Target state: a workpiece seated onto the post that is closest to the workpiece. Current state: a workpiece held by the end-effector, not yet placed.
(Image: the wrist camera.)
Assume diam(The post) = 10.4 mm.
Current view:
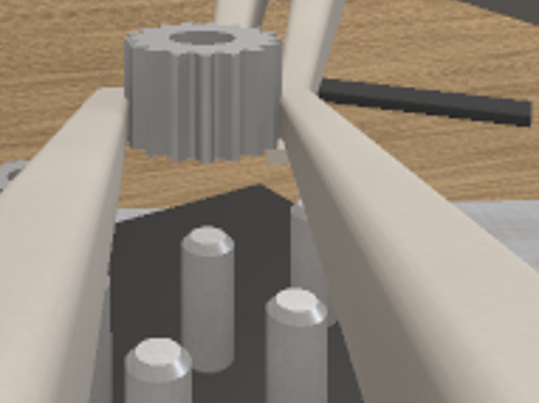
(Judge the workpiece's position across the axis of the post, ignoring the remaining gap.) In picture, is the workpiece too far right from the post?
Yes

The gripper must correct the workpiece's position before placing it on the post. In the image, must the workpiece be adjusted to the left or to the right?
To the left

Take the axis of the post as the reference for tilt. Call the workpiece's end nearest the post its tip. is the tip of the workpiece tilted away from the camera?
no

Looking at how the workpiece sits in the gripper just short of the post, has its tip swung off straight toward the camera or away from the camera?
Its tip has swung 2° toward the camera.

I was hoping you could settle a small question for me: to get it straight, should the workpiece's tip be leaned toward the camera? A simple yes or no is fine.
No

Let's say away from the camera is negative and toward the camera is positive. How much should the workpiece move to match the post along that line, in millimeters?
+4.8 mm

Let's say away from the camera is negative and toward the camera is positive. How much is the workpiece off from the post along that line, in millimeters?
-4.8 mm

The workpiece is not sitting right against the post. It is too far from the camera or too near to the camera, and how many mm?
Too far from the camera, by 4.8 mm.
